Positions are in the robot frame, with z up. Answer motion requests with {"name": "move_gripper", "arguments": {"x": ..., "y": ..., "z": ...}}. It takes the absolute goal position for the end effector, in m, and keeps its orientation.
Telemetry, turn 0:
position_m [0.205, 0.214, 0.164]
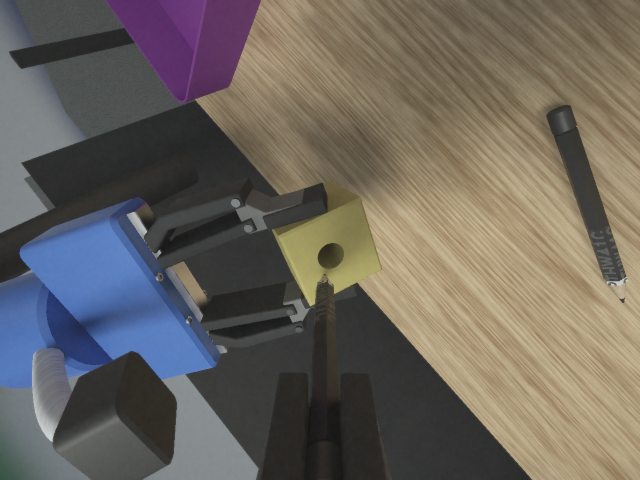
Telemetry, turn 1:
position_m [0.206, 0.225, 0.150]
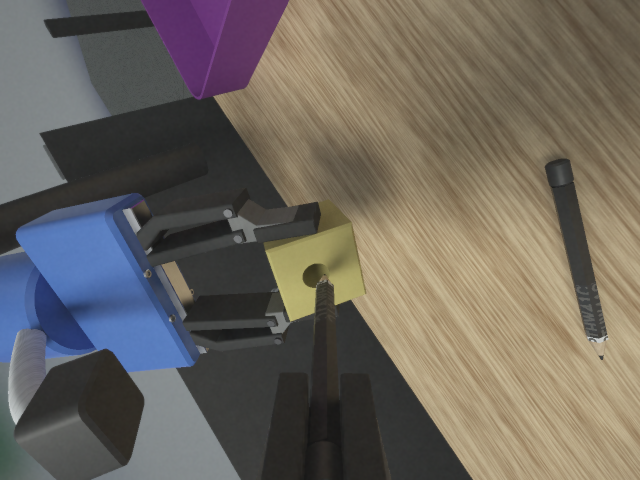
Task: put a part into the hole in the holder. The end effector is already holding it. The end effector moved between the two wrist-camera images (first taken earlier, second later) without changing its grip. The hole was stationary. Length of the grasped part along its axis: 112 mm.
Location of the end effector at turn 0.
[0.205, 0.214, 0.164]
